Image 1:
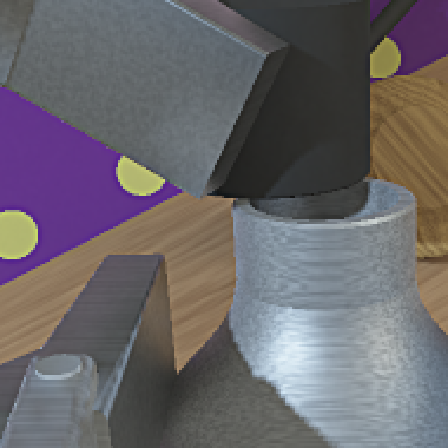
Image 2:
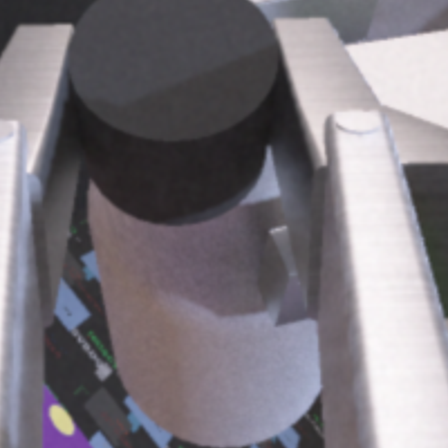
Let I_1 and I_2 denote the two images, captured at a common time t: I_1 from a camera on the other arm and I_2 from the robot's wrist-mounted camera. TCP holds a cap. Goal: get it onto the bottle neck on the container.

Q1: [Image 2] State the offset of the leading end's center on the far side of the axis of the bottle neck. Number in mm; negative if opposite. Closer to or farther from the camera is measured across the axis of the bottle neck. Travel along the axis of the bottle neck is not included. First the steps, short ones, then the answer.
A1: Image 2: leading end at [175, 144], bottle neck at [239, 85]
Image 1: leading end at [271, 172], bottle neck at [324, 197]
Let g be the gap along the axis, d the offset away from image 2's camera, and s the offset to the right in image 2
s ≈ -9.9 mm
In image 2 it looks -9.9 mm out along the axis: 0.58 g + 0.81 d + 0.05 s = -9.9
In image 1 it looks 3.7 mm out along the axis: 0.96 g - 0.1 d - 0.25 s = 3.7
Solving: g = 0.1 mm, d = -11.7 mm
Answer: -11.7
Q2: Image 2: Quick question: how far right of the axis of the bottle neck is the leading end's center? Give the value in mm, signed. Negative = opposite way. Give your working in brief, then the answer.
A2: Leading end at [175, 144], bottle neck at [239, 85]
Gap along the axis ≈ 0.1 mm
Pushed straight on, it lands at [175, 145]
Its miss has a component of 62.1 px left
Scale that way ≈ 6.29 px/mm
Offset = 62.1 / 6.29 = 9.9 mm
Answer: -9.9
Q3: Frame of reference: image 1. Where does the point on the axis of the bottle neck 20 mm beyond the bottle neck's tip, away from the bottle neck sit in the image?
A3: [320, 39]
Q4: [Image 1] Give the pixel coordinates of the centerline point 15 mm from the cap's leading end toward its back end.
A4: [266, 65]
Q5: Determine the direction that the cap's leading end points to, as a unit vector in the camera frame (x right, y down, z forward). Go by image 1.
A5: [0.02, 0.92, 0.39]
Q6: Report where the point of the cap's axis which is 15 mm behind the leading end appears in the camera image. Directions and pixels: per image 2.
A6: [174, 88]
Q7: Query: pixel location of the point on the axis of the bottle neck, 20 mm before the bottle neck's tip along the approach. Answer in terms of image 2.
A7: [244, 5]
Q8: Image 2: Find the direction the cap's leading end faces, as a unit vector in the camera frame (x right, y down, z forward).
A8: [0.02, 0.58, 0.81]
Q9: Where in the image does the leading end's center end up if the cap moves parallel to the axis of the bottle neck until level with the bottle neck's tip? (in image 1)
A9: [271, 173]
